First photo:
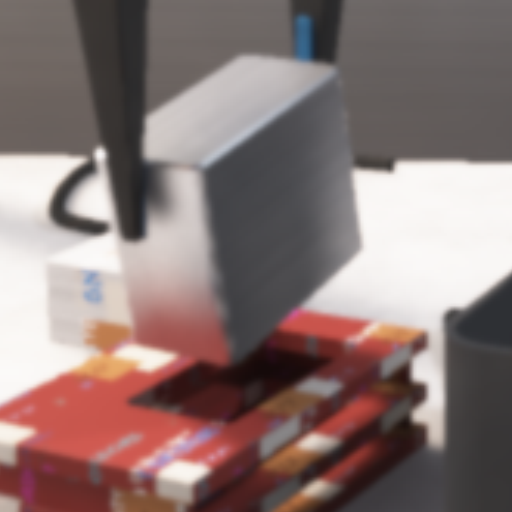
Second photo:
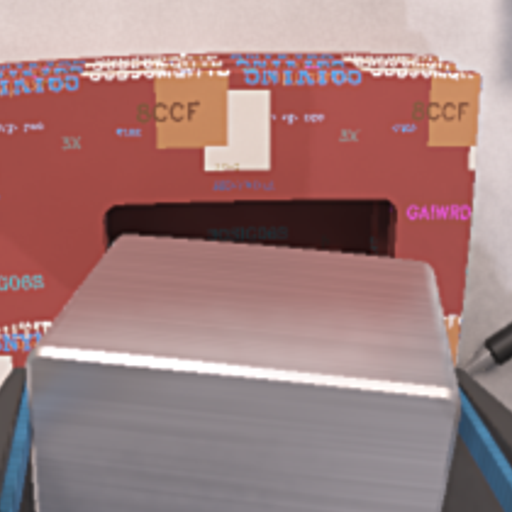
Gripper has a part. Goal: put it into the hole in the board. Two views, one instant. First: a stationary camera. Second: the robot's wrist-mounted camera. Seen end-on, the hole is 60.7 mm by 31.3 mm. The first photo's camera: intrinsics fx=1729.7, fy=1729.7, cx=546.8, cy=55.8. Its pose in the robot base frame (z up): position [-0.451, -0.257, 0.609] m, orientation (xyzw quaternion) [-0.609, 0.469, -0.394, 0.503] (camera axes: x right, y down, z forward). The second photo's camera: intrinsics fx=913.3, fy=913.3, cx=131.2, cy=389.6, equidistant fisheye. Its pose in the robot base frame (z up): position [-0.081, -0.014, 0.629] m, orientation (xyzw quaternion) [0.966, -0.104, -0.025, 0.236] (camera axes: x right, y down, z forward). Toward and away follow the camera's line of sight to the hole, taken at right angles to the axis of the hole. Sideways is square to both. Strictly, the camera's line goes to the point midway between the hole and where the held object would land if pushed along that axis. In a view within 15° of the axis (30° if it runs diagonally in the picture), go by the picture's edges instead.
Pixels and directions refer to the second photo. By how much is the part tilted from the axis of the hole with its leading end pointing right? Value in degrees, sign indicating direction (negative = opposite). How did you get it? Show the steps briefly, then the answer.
Leading end at (268, 321)
50 mm back along its center line: (235, 460)
If it were straight, that would be at (315, 461)
The difference has a component of 75.4 px left
At about 7.1 px/mm, that's 75.4 / 7.1 = 10.6 mm
Its tail end leans asin(10.6 / 50) = 12° that way, so its leading end points right
So: 12
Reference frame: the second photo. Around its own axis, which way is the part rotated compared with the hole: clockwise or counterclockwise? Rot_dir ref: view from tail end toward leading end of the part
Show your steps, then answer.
Across its leading end, its midline runs from (119, 307) to (420, 336)
Matched to the hole, that would run from (119, 313) to (421, 330)
So it's rolled about 2° clockwise
So: Clockwise
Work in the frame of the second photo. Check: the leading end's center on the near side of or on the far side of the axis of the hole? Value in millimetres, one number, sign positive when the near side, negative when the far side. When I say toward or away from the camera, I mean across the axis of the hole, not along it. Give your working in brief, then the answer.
The second photo: leading end at (268, 321), hole at (252, 272)
The first photo: leading end at (254, 296), hole at (246, 372)
Let g be the gap along the axis, d the offset away from the second photo's camera, and s the offset to the right in the second photo
s ≈ -0.2 mm
In the second photo it looks 9.6 mm out along the axis: 0.36 g + 0.93 d = 9.6
In the first photo it looks 18.3 mm out along the axis: 0.94 g - 0.1 d + 0.34 s = 18.3
Solving: g = 19.8 mm, d = 2.6 mm
So: -2.6
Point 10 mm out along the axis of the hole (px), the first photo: (245, 333)
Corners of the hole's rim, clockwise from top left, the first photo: (119, 403), (261, 326), (362, 343), (229, 425)
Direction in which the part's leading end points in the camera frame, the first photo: [0.09, 0.92, 0.38]
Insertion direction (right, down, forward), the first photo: [-0.01, 0.98, 0.18]
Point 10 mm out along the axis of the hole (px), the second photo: (258, 290)
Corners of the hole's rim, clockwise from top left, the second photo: (102, 205), (398, 198), (388, 337), (110, 346)
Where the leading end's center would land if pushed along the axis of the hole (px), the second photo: (255, 283)
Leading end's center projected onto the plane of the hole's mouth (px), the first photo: (256, 372)
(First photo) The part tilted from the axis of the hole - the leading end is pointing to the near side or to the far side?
Far side
